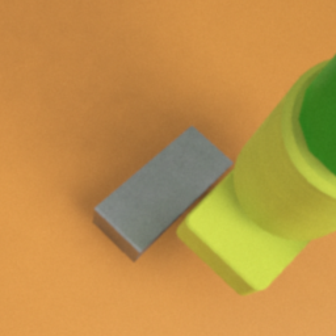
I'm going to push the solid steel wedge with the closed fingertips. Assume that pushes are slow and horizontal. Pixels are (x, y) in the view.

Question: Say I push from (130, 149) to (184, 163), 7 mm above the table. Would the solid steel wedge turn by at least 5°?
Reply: Yes.
